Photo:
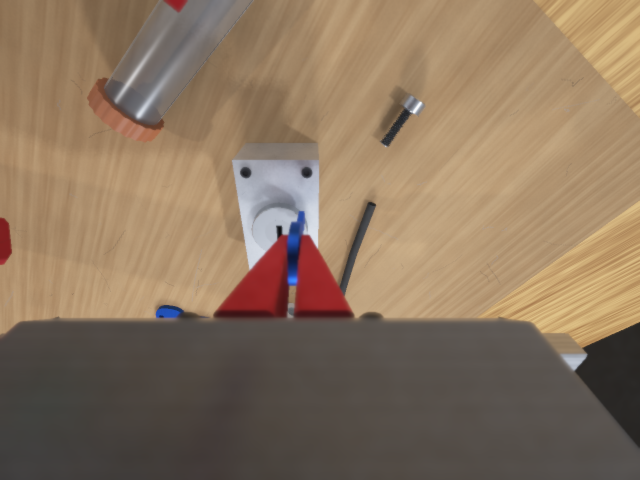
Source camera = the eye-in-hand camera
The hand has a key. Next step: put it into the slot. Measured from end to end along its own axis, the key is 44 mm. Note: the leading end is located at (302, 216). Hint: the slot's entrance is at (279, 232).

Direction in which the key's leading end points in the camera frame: [0.04, -0.47, 0.88]
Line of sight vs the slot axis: 33°
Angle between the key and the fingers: 5°
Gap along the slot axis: 2 mm
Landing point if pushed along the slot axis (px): (302, 214)

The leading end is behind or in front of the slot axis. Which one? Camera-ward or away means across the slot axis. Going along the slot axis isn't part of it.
In front

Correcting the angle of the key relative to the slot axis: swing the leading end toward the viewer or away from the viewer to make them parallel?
Toward

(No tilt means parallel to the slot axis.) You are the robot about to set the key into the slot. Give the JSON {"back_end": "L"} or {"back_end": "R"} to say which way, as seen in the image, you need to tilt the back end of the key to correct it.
{"back_end": "R"}

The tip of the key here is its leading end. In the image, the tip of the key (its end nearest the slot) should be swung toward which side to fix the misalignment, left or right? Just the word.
left
